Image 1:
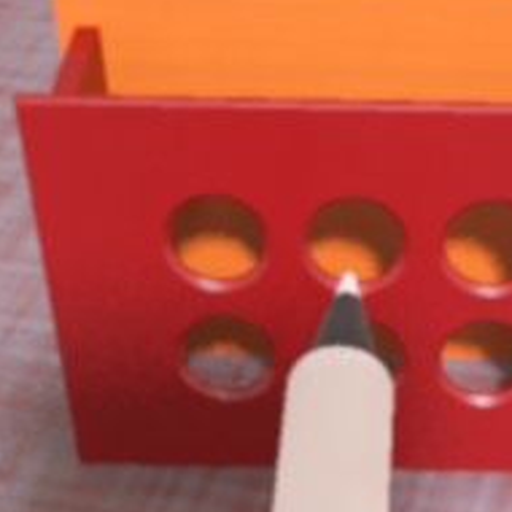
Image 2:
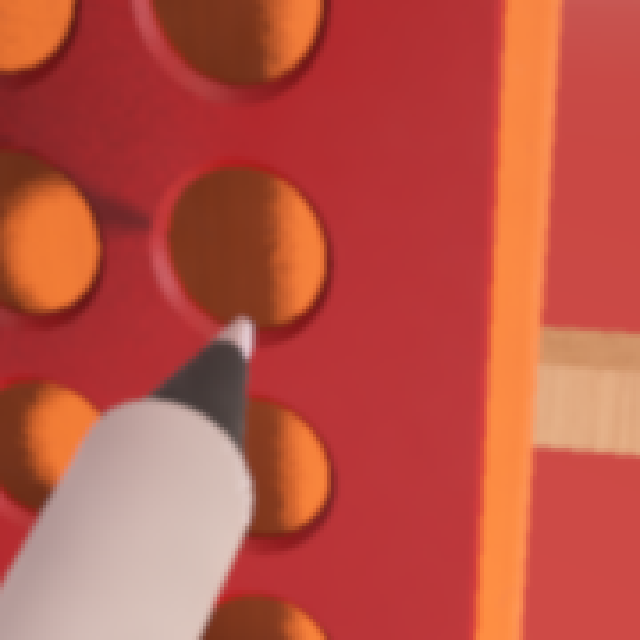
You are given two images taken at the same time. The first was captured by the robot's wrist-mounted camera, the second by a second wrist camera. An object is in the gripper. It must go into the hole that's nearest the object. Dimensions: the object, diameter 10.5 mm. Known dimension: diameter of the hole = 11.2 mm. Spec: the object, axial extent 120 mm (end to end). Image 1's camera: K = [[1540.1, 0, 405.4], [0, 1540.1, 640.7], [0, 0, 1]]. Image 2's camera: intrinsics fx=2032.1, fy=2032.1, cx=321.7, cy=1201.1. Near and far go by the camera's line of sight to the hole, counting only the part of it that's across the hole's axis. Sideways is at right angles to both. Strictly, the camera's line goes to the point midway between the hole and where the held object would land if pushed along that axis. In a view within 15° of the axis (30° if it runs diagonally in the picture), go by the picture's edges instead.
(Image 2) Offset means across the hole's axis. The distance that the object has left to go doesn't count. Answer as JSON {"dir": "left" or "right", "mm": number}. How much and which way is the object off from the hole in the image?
{"dir": "right", "mm": 2.1}

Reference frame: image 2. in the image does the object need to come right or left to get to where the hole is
left

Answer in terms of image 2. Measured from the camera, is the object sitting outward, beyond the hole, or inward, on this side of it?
Inward

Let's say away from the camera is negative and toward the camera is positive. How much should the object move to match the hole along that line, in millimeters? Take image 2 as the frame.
-1.3 mm
